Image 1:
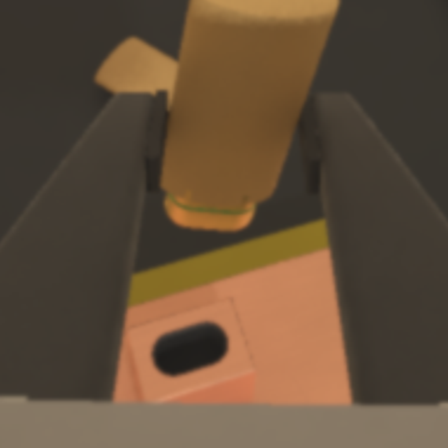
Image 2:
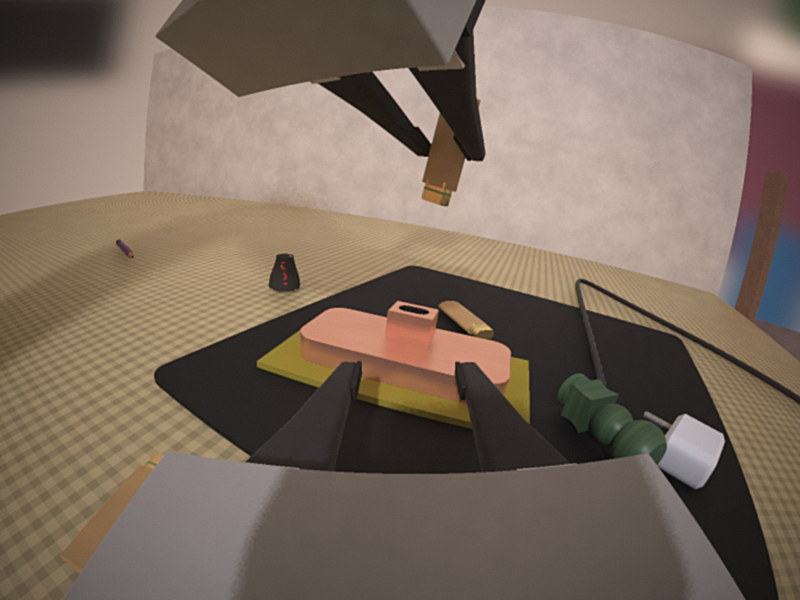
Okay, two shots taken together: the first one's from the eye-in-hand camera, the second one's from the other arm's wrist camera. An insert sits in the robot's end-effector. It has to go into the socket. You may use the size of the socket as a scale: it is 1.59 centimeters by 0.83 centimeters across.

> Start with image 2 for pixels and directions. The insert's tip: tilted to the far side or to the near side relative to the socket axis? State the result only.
Far side
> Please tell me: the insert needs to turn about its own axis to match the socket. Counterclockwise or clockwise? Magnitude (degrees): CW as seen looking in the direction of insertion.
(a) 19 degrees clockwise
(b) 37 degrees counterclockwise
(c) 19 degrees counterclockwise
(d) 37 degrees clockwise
c
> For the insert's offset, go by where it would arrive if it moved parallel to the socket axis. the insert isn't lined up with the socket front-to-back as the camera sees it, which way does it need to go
back, away from the camera
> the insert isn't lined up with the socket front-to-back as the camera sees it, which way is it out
forward, toward the camera
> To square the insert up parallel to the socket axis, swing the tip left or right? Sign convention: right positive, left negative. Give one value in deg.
7
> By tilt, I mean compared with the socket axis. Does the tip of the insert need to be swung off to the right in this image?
Yes.
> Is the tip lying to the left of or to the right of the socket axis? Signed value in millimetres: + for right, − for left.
3.2
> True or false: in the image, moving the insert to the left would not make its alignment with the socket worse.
True
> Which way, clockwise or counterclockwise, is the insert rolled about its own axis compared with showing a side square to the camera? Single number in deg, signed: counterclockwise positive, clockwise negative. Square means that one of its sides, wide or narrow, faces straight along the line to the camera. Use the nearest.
-29
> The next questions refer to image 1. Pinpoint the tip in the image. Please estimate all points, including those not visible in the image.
(208, 208)
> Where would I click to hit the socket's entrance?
(190, 348)
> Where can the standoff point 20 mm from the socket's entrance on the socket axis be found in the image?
(190, 310)
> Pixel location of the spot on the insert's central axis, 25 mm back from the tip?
(230, 127)
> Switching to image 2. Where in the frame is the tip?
(434, 202)
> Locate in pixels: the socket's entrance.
(413, 309)
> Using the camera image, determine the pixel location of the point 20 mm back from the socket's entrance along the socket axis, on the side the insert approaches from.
(418, 275)
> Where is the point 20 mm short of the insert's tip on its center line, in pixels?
(444, 165)
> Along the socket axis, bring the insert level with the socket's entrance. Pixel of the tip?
(419, 311)
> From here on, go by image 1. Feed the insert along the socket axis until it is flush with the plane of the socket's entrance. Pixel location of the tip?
(204, 345)
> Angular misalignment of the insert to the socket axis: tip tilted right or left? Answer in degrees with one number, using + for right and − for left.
-7
